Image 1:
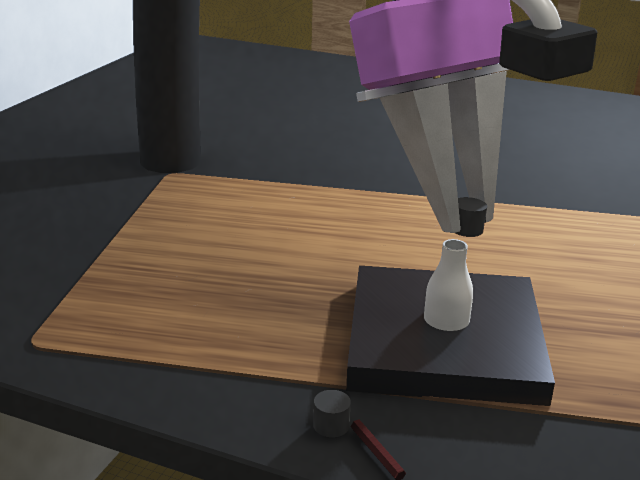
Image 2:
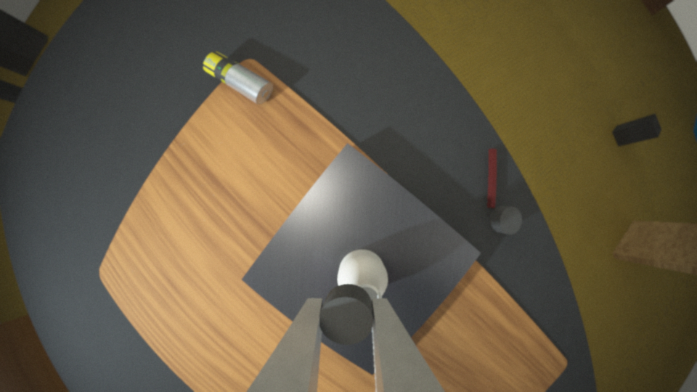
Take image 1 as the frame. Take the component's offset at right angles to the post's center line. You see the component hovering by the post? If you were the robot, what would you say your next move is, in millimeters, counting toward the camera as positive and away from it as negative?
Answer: +5.4 mm
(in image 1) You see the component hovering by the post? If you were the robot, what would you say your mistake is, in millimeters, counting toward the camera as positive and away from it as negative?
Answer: -5.4 mm
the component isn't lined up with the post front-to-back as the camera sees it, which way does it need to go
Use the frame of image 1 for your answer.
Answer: forward, toward the camera
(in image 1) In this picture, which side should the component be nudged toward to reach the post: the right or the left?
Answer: It should be nudged toward the left.
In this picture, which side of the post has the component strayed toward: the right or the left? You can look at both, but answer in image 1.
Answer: It has strayed toward the right.
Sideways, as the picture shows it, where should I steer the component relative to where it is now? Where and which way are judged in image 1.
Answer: Further left
